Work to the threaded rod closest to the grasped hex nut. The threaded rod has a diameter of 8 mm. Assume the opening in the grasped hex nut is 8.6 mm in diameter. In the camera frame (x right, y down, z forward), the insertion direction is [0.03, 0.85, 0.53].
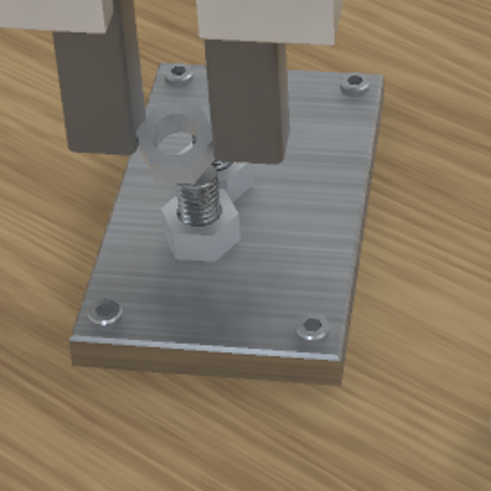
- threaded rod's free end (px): (196, 173)
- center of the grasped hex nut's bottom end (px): (179, 152)
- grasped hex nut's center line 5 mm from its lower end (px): (176, 139)
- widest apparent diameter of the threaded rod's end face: 41 px
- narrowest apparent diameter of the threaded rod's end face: 27 px
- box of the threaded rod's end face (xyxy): [175, 159, 217, 187]
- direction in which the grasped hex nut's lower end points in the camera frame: [0.07, 0.61, 0.79]
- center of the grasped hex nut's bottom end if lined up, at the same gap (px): (195, 159)
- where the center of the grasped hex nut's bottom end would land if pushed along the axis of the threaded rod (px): (180, 166)
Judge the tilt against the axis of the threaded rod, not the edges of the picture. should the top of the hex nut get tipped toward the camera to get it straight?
no
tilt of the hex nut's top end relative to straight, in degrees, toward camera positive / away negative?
+20°
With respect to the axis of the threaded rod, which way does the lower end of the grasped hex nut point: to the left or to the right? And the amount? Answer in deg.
4° right
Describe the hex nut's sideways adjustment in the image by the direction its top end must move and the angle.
Right, 4°
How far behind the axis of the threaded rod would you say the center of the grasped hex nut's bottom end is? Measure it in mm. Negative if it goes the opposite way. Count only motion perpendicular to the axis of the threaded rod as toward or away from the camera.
2
